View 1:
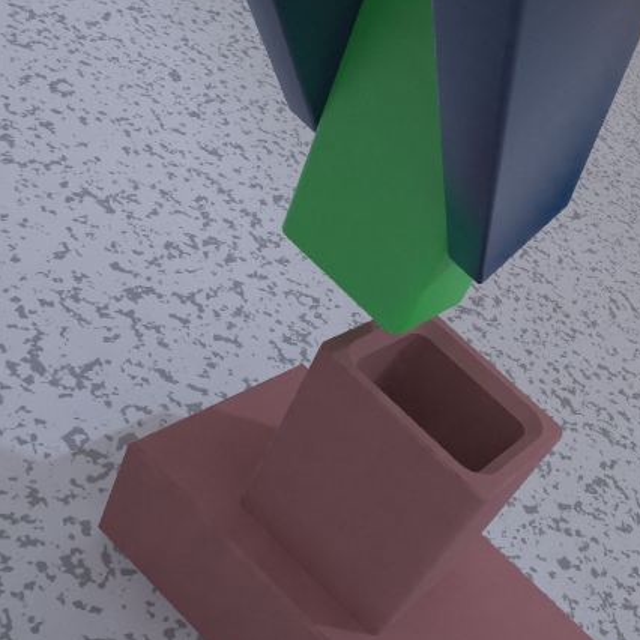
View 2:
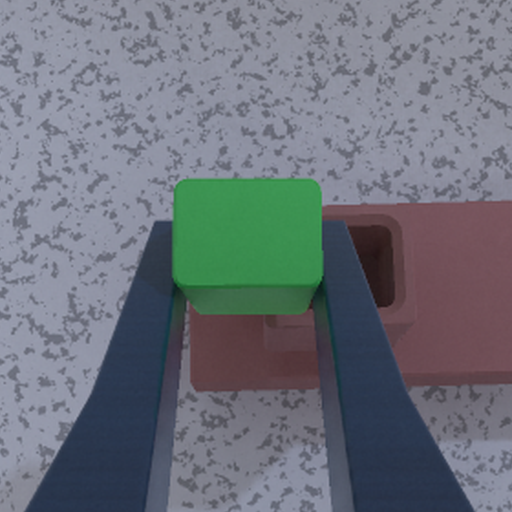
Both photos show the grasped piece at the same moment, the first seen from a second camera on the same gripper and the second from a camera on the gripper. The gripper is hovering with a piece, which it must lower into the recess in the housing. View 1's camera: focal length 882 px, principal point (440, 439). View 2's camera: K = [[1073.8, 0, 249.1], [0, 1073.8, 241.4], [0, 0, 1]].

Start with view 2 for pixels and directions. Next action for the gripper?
Swing the piece's back end 5.3 degrees up in the image, pivoting on its lower end. Shift the piece 18.6 mm right and 3.5 mm up in the image. Then push it straight in.
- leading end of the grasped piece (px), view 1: (373, 266)
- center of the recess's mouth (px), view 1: (449, 389)
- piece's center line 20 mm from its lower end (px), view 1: (428, 149)
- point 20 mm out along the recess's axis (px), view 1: (518, 287)
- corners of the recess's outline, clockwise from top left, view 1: (355, 353), (424, 320), (537, 422), (478, 468)
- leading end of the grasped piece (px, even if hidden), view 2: (251, 272)
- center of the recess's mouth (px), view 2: (338, 265)
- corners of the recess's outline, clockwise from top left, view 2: (280, 225), (392, 222), (397, 305), (283, 308)
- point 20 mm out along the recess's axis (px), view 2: (345, 242)
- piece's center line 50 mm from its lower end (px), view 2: (247, 235)
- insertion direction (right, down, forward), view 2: [0.01, 0.24, 0.97]
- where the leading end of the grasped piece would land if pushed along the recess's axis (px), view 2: (251, 281)
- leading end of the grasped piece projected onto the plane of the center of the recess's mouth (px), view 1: (348, 312)
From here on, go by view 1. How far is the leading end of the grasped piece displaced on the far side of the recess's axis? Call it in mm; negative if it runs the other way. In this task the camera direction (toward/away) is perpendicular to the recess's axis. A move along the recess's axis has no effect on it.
3.3
